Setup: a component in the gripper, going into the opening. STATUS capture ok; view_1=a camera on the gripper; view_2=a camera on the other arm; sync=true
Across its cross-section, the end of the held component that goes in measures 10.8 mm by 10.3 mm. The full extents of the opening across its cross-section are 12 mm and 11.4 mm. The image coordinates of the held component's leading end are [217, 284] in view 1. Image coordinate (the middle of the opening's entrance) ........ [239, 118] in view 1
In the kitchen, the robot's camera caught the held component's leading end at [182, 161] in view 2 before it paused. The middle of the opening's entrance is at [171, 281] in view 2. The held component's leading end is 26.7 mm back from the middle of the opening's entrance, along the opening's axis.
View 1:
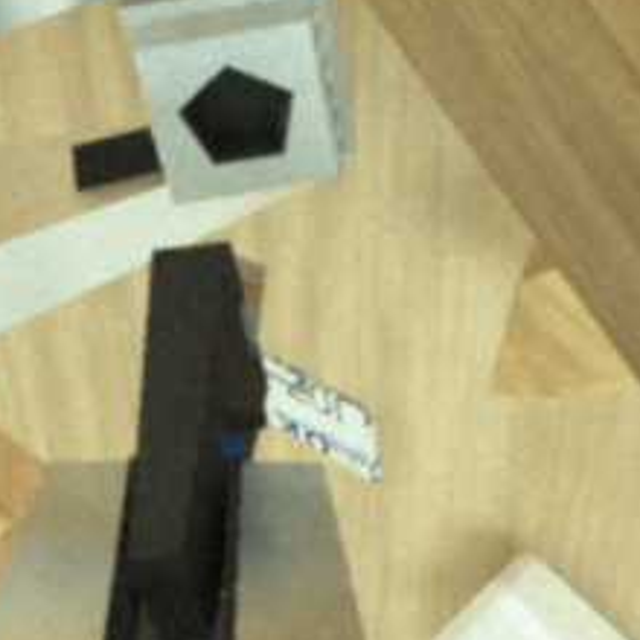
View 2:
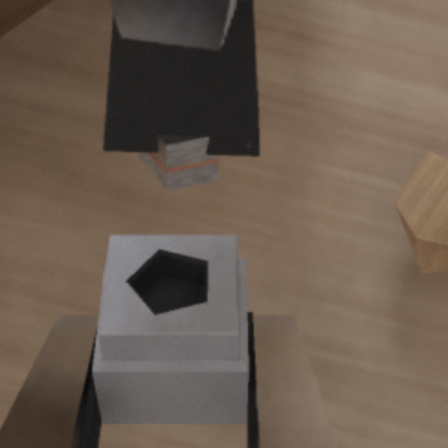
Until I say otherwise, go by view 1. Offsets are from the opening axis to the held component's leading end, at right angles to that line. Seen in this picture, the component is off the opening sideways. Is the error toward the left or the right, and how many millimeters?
Toward the left, 1.5 mm
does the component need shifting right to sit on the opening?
yes
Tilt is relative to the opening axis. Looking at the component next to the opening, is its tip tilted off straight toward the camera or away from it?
Its tip is tilted off toward the camera.
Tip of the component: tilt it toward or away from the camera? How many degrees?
Away, 4°
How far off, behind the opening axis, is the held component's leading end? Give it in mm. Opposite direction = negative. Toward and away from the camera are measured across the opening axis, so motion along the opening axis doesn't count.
+3.2
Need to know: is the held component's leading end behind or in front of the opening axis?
behind
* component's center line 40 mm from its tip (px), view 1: [171, 594]
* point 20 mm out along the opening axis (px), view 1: [235, 220]
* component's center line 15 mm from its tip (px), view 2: [183, 72]
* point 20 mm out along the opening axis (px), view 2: [164, 187]
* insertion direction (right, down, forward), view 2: [0.00, 0.67, 0.74]
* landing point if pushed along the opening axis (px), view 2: [188, 292]
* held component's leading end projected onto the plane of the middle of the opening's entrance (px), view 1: [225, 141]
